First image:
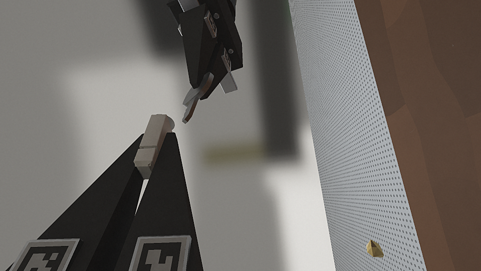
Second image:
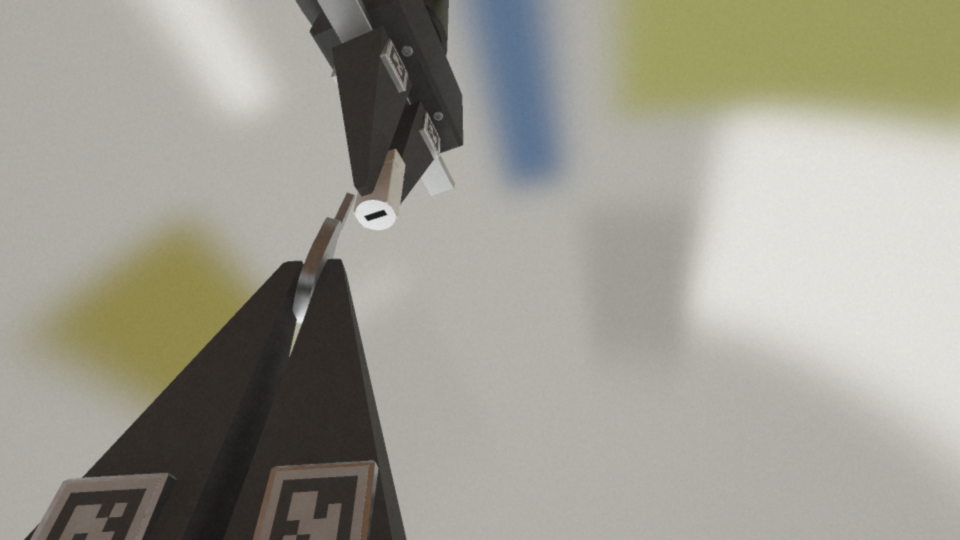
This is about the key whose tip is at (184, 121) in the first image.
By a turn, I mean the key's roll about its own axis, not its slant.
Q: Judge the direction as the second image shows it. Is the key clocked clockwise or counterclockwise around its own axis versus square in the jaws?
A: clockwise
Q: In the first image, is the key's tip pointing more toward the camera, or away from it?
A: toward
